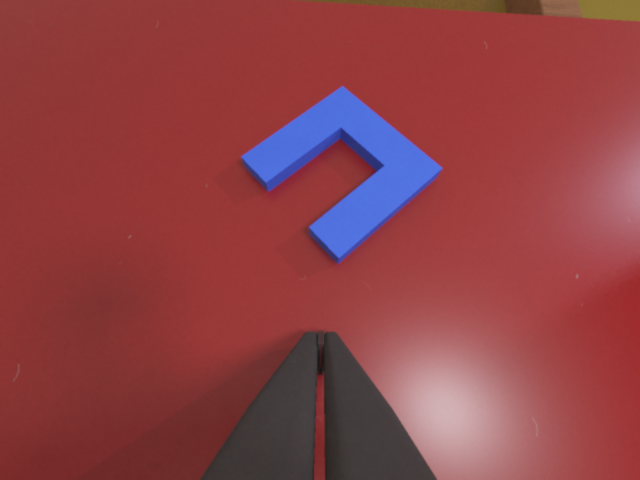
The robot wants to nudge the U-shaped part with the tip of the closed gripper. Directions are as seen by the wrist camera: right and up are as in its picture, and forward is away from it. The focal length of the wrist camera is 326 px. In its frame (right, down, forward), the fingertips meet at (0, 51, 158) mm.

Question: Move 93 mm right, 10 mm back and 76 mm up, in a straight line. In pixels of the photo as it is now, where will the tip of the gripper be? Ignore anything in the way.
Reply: (525, 184)

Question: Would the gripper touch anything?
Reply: No
